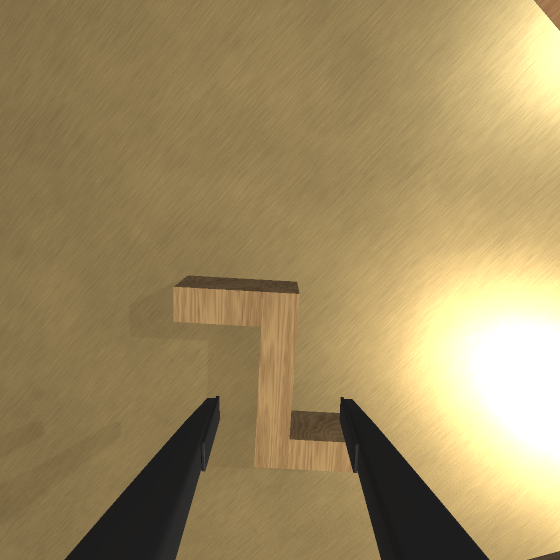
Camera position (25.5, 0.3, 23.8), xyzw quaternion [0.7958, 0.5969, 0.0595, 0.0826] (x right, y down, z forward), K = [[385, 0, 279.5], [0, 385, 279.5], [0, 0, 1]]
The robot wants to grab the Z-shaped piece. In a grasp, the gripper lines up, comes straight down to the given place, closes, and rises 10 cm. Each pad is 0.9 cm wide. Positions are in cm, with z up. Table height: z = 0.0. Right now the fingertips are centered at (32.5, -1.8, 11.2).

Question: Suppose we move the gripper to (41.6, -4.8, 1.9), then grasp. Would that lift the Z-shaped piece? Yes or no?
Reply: No
